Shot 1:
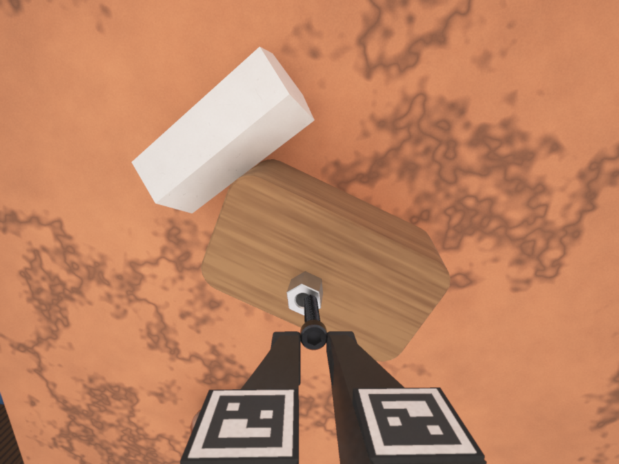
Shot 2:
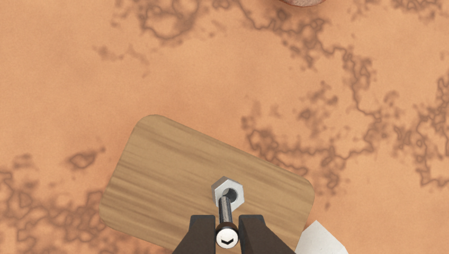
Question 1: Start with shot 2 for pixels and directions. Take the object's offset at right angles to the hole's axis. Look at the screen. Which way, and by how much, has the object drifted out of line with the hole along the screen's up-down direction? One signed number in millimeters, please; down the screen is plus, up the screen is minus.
+2.0 mm

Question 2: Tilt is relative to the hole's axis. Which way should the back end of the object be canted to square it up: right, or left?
It should be canted right.

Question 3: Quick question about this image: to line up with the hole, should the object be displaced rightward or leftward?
It should be displaced rightward.

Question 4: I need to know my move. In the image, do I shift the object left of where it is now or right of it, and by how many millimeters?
Right of it, 3.4 mm

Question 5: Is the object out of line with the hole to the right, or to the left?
left

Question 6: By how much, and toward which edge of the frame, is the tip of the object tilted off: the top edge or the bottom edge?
11° toward the top edge

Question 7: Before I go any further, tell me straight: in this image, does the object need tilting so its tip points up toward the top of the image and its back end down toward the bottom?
No

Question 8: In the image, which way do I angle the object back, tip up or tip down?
Tip down
